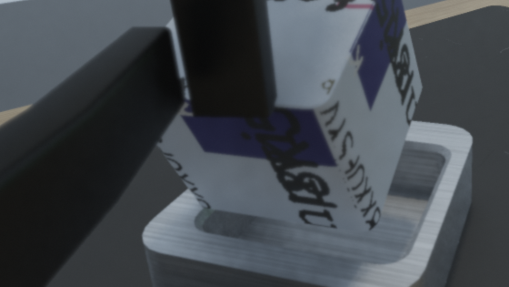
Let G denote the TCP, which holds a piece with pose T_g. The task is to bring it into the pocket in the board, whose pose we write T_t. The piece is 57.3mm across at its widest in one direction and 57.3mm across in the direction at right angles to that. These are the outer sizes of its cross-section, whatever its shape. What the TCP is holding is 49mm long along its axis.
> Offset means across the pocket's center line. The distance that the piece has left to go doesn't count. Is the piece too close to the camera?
No.

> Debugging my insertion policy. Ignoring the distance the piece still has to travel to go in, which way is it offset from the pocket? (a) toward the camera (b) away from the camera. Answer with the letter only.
b

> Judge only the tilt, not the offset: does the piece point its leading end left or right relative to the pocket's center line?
Right

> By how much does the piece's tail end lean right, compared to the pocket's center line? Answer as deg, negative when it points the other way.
-12.7

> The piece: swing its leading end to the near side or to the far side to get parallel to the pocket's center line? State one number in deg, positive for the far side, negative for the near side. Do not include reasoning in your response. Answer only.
-20.2

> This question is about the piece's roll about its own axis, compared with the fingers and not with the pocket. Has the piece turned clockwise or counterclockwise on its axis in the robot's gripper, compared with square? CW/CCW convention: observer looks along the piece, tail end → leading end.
Clockwise

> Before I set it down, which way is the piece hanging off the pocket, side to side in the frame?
Left

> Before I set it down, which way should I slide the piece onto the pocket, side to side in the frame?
Right
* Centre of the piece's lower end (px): (316, 140)
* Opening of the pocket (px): (334, 182)
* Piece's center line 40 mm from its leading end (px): (274, 45)
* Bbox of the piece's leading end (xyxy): [194, 72, 425, 235]
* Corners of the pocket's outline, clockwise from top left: (192, 225), (291, 129), (449, 148), (398, 262)
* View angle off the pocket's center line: 58.4°
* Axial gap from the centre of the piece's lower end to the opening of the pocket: 12 mm
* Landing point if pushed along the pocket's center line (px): (319, 175)
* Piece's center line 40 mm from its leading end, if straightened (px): (306, 18)
